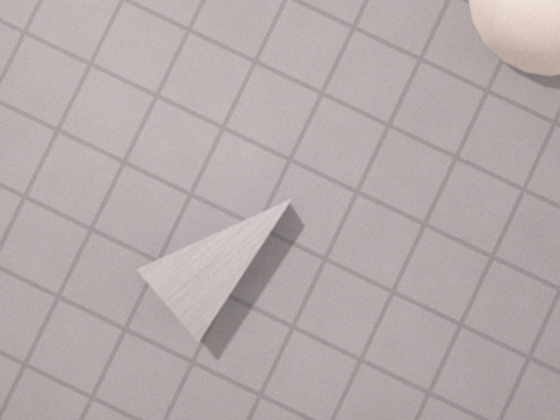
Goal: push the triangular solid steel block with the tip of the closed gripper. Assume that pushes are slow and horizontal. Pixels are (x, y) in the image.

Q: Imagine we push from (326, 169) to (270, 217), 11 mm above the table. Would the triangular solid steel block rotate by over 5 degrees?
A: No.
